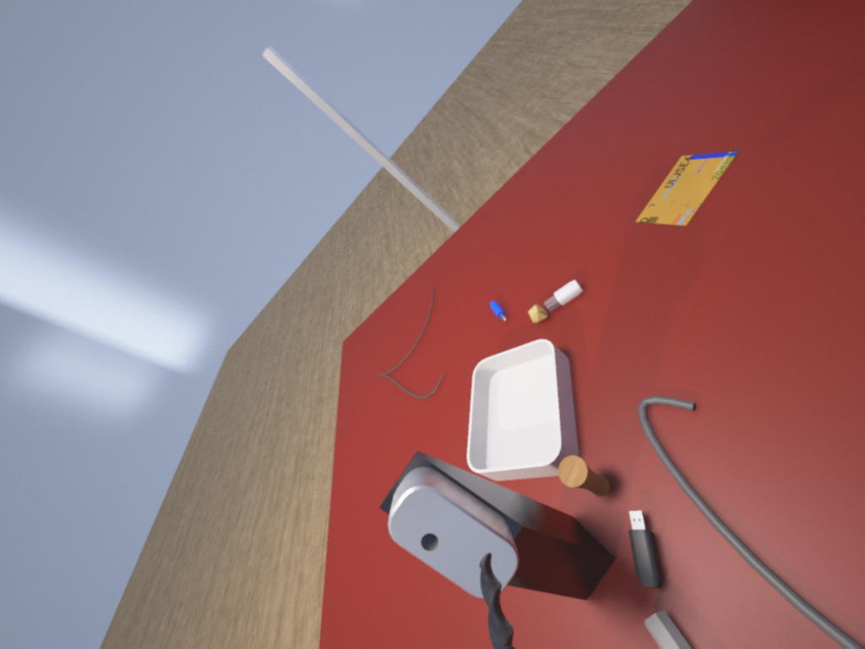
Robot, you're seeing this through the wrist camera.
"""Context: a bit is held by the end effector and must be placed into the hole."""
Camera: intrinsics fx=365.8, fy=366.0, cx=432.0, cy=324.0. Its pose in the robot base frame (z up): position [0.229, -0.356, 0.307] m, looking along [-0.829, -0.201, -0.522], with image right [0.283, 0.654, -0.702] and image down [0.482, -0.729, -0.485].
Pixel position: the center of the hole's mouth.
[429, 542]
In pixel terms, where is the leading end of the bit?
[485, 561]
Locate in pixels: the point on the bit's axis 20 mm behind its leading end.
[494, 601]
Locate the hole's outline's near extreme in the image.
[428, 533]
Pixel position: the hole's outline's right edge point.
[438, 541]
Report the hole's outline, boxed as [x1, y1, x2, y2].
[420, 533, 438, 551]
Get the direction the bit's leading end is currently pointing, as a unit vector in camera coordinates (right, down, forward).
[0.00, 0.00, 1.00]
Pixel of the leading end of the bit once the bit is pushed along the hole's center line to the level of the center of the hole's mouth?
[474, 509]
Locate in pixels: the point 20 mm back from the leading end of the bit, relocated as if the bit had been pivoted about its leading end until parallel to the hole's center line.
[494, 601]
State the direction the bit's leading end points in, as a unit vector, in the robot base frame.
[-0.83, -0.20, -0.52]
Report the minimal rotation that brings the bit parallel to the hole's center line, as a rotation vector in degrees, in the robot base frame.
[0, 0, 0]
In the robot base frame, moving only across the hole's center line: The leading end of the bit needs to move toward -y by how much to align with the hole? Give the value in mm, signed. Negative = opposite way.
+25.2
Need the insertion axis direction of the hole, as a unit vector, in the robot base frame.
[-0.83, -0.20, -0.52]
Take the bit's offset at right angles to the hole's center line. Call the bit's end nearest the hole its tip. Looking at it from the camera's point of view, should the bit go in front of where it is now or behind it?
behind
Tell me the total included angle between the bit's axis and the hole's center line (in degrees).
0
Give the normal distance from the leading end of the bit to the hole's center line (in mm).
26.3
